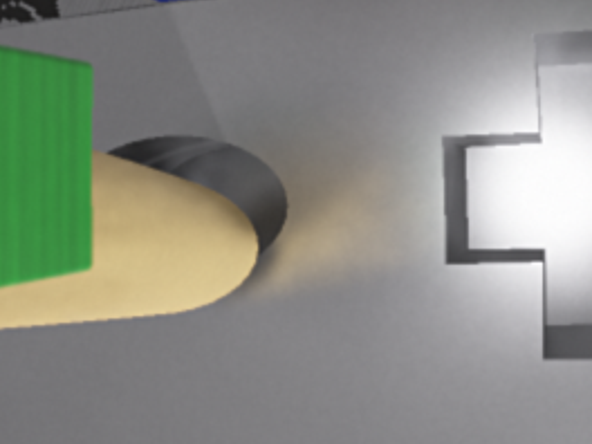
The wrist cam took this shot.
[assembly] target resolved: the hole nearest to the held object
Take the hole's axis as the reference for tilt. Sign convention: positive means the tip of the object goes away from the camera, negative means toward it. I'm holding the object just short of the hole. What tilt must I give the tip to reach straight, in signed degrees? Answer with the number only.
-6

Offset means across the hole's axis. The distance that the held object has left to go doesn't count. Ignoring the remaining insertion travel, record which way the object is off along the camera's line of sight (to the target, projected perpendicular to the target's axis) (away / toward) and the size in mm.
Away, 2.0 mm

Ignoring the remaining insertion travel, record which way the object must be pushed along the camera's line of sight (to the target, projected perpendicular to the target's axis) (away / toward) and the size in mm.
Toward, 2.0 mm

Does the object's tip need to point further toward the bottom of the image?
No

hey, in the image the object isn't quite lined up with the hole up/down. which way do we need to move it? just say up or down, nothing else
up

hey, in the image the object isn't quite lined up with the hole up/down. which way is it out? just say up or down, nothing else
down

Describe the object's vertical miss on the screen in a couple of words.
Too far down

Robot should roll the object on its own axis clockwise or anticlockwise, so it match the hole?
anticlockwise

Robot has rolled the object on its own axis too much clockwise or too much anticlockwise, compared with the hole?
clockwise
